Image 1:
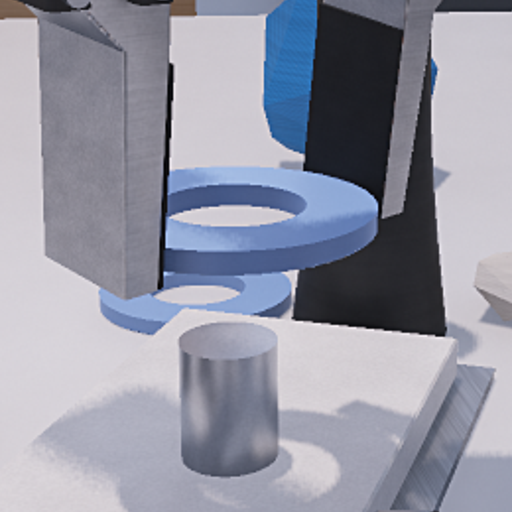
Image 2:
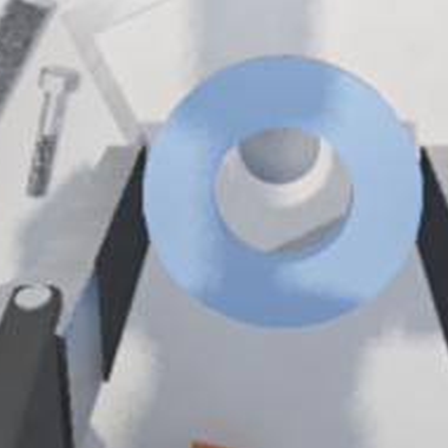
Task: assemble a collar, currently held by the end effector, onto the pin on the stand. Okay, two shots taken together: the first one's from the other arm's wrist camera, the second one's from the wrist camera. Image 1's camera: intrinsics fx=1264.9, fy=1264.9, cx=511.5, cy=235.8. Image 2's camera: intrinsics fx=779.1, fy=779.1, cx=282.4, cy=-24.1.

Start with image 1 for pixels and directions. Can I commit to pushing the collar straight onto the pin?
Yes. It's lined up and straight, so push it straight on.
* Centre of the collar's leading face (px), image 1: (233, 226)
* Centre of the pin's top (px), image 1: (228, 339)
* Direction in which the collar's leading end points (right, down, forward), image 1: [-0.05, 0.95, 0.31]
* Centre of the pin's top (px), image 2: (279, 144)
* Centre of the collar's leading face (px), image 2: (282, 187)
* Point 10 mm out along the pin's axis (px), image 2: (279, 159)
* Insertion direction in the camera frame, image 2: [0.00, -0.10, 0.99]
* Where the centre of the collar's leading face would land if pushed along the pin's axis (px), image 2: (282, 149)
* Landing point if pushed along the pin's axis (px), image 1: (235, 340)
